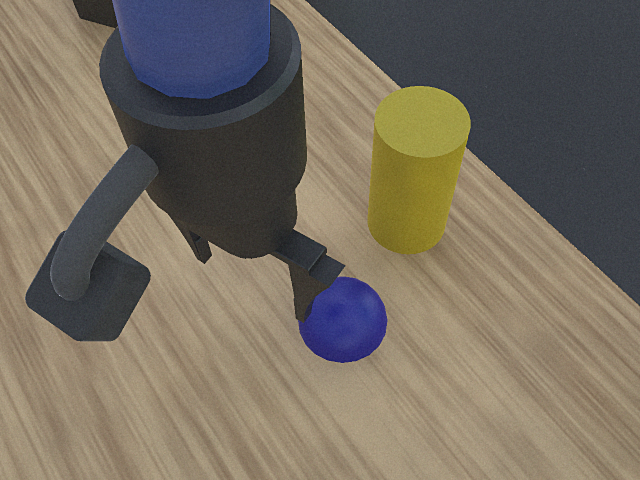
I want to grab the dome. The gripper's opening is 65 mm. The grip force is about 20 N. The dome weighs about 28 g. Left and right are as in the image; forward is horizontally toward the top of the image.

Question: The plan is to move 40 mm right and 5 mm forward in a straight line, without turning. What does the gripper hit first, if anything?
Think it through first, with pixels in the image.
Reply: Path of the gripper's tip: [252, 286] to [322, 278]
Height above the table: 46 mm to 46 mm
Nothing is in the way.
Answer: Nothing
